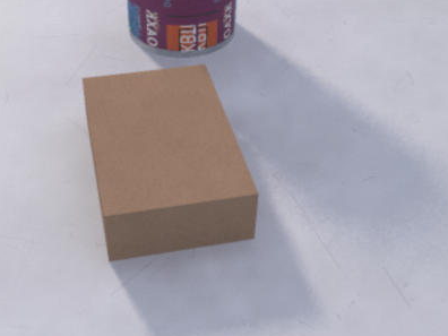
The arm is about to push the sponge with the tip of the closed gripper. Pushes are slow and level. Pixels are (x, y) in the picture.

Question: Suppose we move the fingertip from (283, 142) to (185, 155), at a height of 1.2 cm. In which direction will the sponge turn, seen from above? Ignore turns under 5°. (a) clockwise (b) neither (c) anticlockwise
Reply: b
